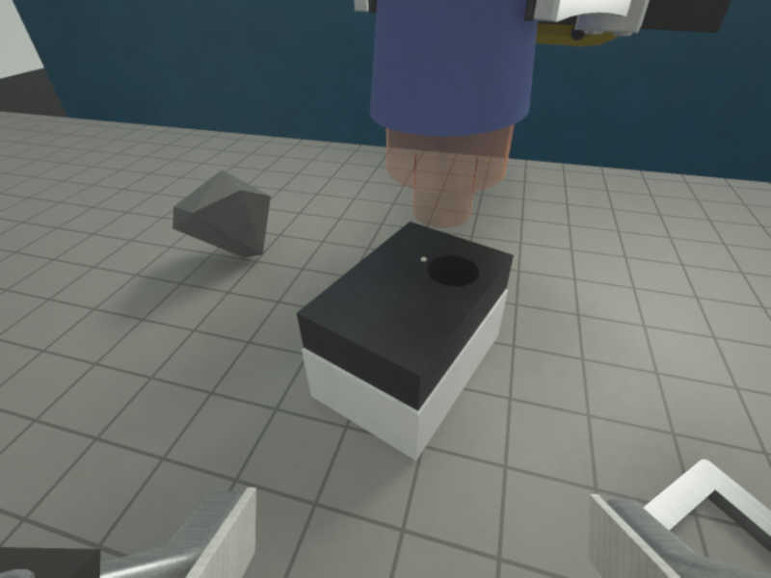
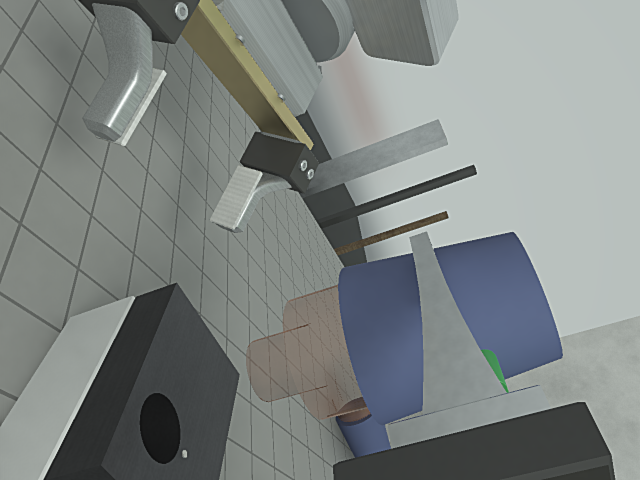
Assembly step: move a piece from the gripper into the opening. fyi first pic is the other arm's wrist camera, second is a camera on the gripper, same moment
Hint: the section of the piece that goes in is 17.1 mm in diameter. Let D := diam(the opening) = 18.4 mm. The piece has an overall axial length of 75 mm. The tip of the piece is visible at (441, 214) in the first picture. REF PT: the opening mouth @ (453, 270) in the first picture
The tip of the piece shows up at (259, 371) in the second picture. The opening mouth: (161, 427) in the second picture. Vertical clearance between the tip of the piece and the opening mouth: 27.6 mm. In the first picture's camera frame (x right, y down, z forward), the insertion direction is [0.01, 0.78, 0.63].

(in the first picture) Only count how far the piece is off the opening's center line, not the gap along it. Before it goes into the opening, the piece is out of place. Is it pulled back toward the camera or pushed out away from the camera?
Pulled back
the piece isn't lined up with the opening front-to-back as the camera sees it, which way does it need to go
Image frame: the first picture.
back, away from the camera
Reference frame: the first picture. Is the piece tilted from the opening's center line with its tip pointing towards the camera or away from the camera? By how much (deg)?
0 degrees
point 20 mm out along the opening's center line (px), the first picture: (458, 221)
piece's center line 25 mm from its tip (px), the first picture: (448, 129)
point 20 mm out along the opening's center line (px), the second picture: (227, 408)
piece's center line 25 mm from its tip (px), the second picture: (344, 347)
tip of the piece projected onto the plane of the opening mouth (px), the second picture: (173, 397)
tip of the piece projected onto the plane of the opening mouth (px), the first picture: (436, 286)
